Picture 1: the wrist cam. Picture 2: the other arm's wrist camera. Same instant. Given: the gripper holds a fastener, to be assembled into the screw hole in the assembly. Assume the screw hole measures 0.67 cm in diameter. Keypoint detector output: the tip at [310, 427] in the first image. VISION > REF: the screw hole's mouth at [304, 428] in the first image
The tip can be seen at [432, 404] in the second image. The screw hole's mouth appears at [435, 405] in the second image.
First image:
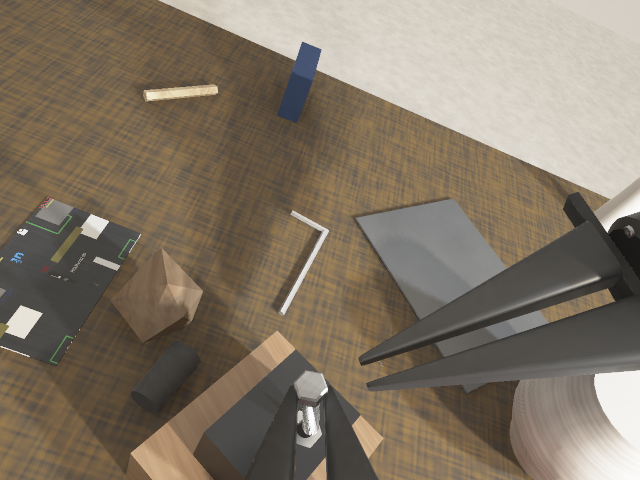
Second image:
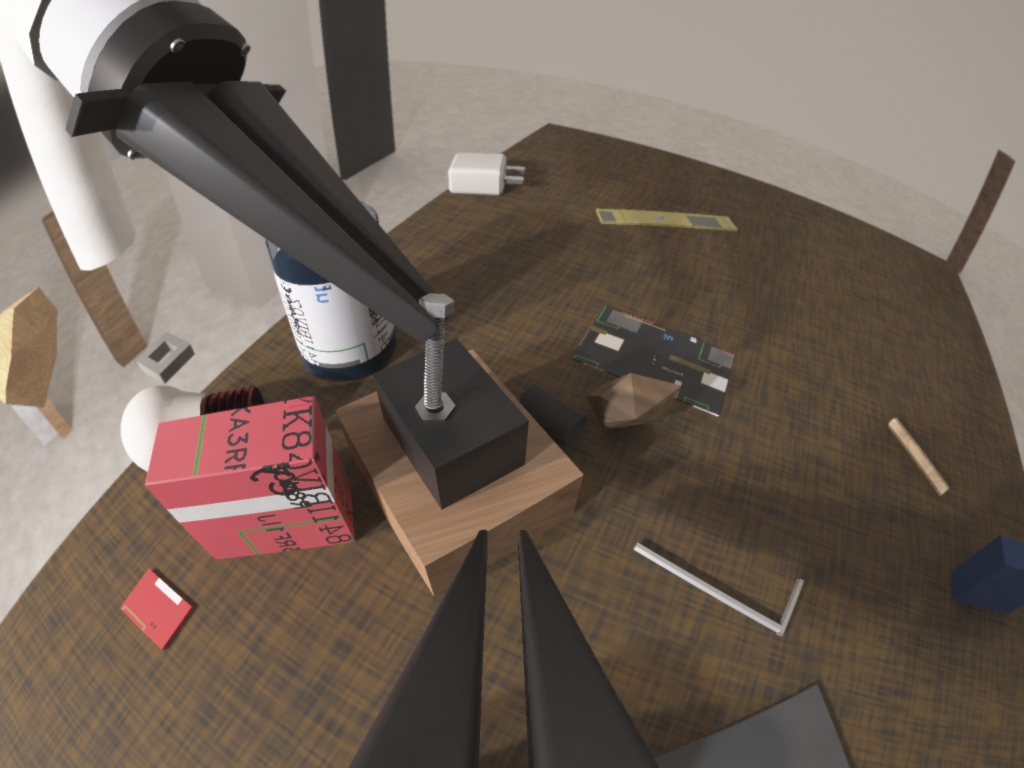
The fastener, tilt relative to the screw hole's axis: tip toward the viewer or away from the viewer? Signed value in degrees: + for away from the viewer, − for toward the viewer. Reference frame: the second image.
-16.8
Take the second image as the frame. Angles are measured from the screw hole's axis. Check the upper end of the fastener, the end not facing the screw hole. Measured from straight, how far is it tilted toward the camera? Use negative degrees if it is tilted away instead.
-16.8°
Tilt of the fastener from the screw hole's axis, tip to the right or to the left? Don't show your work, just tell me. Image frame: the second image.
Left
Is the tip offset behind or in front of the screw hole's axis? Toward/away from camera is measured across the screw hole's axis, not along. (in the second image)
In front
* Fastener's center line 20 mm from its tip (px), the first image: [310, 407]
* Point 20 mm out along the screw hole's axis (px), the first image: [322, 409]
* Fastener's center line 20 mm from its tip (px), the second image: [434, 351]
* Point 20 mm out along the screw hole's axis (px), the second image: [430, 365]
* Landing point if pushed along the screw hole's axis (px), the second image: [433, 409]
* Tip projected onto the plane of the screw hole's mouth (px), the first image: [308, 429]
